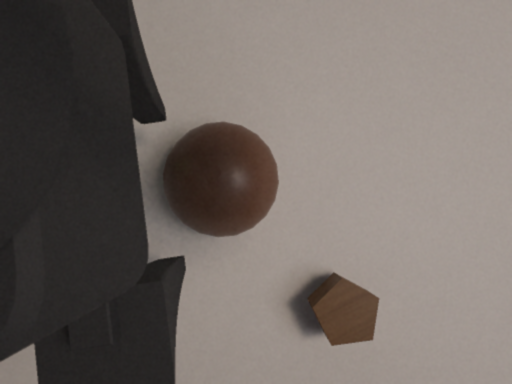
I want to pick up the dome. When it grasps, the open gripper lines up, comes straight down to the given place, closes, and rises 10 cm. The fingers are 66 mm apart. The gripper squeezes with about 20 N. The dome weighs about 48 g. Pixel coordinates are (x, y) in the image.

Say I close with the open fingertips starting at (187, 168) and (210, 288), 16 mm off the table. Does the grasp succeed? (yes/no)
no

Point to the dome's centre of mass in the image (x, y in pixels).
(219, 177)
